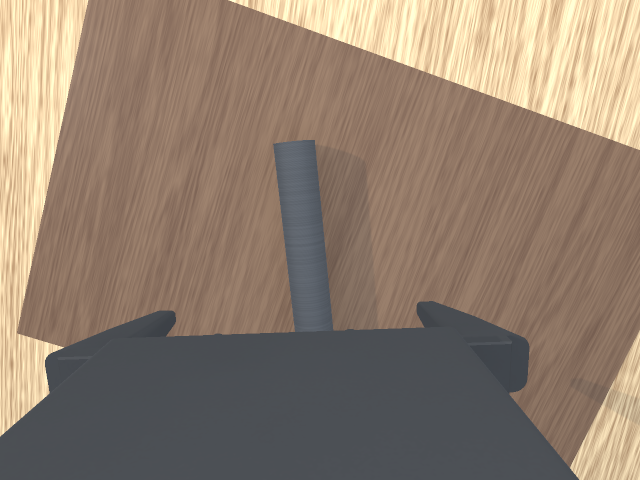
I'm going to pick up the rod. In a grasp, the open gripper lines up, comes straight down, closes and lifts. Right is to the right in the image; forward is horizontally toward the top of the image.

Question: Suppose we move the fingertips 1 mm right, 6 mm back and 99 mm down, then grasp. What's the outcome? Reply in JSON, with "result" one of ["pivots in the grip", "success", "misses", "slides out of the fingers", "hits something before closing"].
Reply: {"result": "misses"}

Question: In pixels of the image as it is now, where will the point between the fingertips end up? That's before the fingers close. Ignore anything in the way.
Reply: [305, 264]

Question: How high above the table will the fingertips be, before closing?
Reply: 37 mm

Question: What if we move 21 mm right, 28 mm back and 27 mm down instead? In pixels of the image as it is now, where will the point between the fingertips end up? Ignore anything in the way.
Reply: [345, 349]

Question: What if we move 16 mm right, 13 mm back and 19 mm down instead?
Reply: [336, 324]
